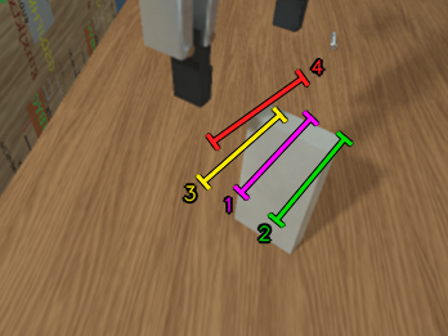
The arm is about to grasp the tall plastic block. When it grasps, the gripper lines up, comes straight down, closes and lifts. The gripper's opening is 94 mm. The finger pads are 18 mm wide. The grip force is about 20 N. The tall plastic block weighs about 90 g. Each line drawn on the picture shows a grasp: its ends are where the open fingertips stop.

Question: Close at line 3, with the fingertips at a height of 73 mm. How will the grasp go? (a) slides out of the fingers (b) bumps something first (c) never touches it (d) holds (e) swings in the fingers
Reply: d
